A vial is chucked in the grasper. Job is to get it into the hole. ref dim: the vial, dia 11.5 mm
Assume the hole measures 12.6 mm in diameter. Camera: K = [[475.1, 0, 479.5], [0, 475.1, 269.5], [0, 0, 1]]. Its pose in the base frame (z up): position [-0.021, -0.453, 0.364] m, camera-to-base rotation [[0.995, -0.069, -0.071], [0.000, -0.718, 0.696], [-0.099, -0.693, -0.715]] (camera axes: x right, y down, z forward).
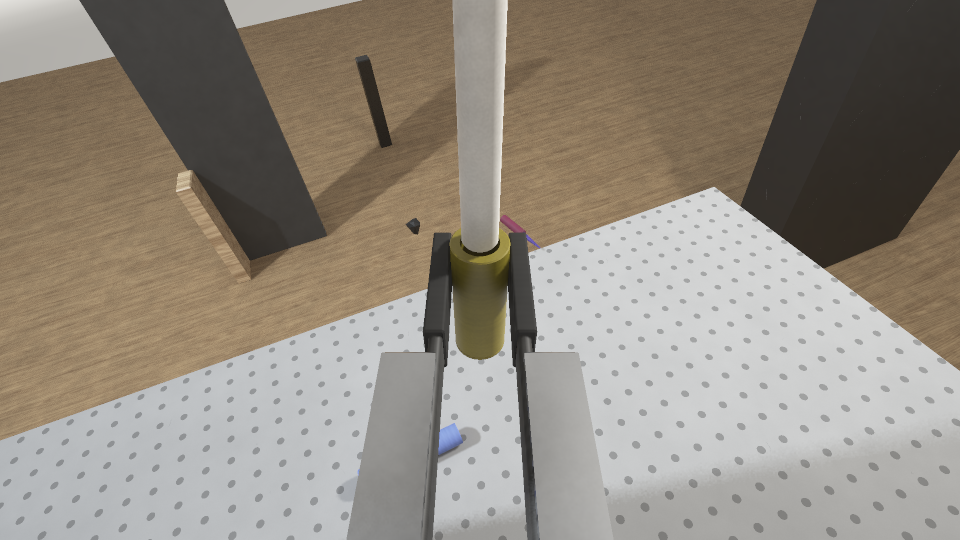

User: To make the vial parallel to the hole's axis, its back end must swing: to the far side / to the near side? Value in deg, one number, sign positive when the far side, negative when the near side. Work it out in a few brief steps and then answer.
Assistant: Tip at (480, 240)
50 mm back along its center line: (480, 82)
If it were straight, that would be at (480, 82)
The difference has a component of 0.0 px to the near side
At about 1.91 px/mm, that's 0.0 / 1.91 = 0.0 mm
Its back end leans asin(0.0 / 50) = 0° that way
So: 0
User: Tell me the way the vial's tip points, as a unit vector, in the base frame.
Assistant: [-0.10, 0.00, -1.00]
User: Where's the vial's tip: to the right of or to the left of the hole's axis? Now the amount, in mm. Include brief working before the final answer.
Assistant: Tip at (480, 240), hole at (480, 242)
Gap along the axis ≈ 0.6 mm
Pushed straight in, it lands at (480, 242)
Its miss has a component of 0.0 px right
Scale that way ≈ 3.22 px/mm
Offset = 0.0 / 3.22 = 0.0 mm
So: 0.0 mm
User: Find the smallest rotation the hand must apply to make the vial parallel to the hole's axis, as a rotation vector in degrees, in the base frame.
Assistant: [0, 0, 0]
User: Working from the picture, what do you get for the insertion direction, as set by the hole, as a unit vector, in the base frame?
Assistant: [-0.10, 0.00, -1.00]
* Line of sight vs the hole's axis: 47°
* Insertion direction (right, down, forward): [0.00, 0.69, 0.72]
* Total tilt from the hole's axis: 0°
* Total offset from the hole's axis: 0.0 mm
